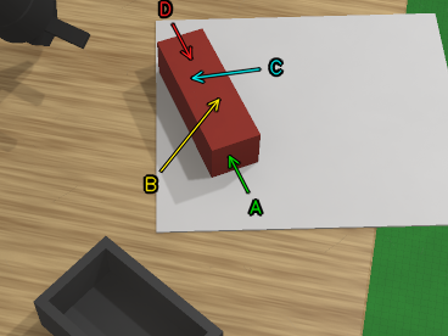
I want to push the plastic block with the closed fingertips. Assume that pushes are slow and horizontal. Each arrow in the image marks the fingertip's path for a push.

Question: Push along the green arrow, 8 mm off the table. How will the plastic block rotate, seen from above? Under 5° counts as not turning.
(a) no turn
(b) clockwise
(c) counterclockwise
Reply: a
